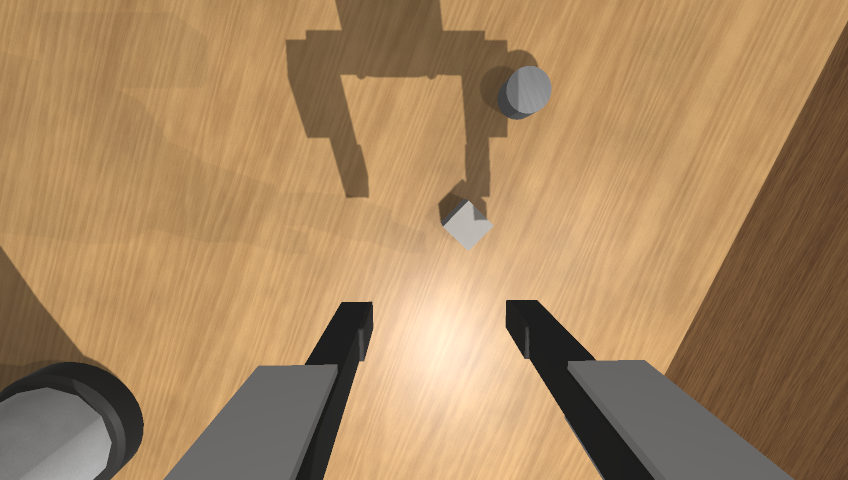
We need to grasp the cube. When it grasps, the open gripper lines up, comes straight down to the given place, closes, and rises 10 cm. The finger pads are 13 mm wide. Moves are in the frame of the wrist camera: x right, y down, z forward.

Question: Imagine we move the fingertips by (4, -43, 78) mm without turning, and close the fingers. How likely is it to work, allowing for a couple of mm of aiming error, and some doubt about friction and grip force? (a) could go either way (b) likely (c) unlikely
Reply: a

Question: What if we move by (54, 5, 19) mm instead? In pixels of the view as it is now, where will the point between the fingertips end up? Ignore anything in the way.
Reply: (549, 316)

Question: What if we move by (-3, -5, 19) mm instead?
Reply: (431, 296)

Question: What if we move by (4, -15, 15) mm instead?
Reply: (446, 277)

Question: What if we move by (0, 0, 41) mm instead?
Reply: (436, 299)

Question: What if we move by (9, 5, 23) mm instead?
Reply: (455, 314)

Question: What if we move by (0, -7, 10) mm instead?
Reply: (438, 295)

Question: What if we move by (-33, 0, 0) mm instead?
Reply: (363, 314)

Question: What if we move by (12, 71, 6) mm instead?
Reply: (465, 468)
